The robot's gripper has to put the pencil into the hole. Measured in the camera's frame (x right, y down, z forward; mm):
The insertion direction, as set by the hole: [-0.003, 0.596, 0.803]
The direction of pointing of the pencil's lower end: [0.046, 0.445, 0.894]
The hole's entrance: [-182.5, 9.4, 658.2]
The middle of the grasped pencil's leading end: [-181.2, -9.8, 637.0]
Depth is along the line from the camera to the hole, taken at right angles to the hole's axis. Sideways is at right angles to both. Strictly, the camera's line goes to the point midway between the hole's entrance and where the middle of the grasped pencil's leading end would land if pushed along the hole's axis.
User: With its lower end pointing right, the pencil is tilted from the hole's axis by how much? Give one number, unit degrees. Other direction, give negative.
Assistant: 7
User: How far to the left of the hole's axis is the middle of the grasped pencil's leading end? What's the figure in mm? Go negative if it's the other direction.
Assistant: -2.2
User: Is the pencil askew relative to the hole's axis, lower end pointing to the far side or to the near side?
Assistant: Far side
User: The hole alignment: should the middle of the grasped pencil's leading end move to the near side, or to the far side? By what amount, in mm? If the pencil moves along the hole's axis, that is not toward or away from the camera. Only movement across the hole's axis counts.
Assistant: Near side, 2.0 mm
